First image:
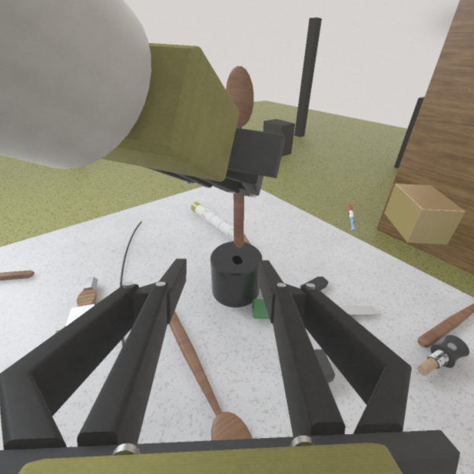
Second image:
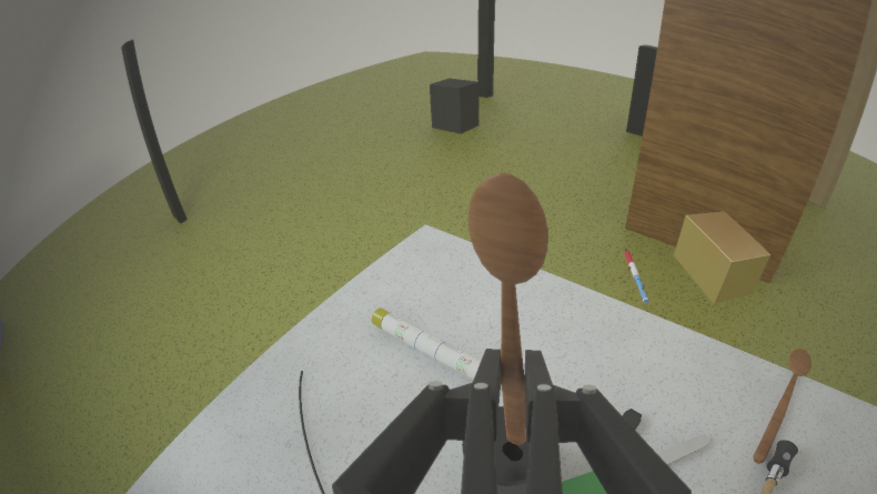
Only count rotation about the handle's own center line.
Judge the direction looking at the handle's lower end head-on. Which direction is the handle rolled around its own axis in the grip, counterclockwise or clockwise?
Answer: Counterclockwise
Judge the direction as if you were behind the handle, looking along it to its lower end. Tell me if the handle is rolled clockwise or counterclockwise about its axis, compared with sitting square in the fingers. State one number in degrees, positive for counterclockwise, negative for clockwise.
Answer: -19.8
